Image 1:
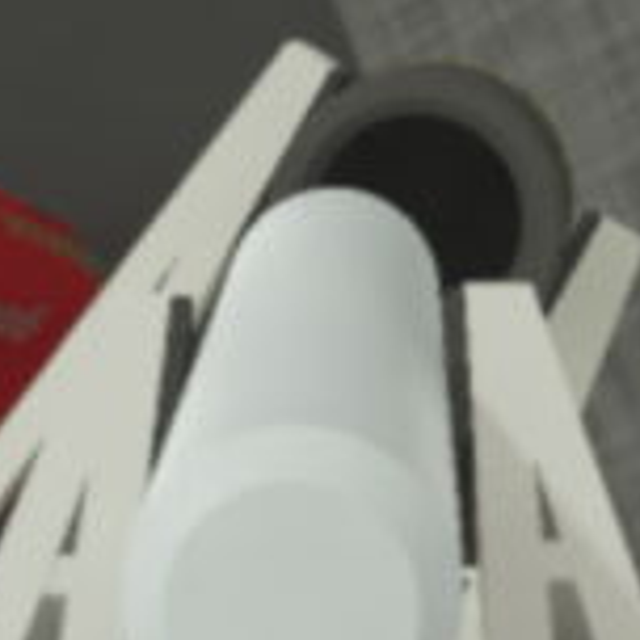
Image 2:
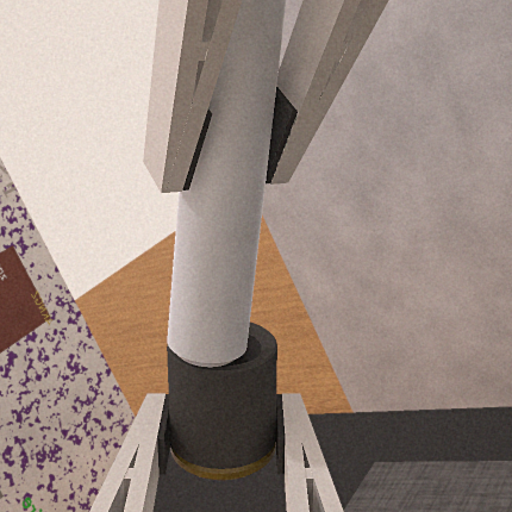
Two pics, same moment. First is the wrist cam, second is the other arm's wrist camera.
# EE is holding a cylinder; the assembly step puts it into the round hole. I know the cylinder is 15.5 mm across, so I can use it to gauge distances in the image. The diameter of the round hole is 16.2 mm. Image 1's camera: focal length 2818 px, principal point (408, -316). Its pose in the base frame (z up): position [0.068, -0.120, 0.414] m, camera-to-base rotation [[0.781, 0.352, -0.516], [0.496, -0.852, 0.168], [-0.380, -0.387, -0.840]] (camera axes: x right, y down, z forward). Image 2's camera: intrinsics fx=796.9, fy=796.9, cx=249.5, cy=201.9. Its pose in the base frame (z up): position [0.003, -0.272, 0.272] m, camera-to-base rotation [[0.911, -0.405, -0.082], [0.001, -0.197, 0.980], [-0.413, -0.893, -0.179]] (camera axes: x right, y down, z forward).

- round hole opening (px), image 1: (415, 221)
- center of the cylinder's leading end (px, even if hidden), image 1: (334, 289)
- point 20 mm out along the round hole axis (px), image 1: (391, 248)
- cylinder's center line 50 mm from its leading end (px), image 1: (314, 435)
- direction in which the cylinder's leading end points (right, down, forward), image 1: [0.00, 0.05, 1.00]
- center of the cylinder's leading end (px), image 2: (206, 351)
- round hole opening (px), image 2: (222, 342)
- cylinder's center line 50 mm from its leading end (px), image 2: (230, 99)
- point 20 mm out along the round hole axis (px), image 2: (221, 252)
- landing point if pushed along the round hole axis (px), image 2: (206, 360)
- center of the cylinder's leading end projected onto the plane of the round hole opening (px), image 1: (337, 286)
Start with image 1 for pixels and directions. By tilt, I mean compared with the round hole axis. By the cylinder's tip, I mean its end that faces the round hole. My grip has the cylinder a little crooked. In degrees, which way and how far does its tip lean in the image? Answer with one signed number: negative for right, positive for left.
5°
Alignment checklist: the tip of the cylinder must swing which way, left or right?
right
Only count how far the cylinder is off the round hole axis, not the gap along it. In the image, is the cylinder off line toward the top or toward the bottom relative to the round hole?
Toward the bottom
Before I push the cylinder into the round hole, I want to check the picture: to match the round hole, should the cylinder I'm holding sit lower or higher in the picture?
higher
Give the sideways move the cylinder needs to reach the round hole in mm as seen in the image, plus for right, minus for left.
+6.0 mm
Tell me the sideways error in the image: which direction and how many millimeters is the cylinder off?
Left, 6.0 mm
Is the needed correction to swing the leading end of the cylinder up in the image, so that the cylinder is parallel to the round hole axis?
no
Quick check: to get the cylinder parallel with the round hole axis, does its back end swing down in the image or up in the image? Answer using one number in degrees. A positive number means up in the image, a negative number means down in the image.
3
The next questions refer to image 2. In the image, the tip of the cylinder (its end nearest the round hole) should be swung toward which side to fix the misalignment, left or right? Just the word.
right
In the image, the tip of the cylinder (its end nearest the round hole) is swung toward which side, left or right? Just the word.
left
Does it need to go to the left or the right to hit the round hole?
right
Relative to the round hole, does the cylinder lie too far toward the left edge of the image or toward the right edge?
It lies too far toward the left edge.
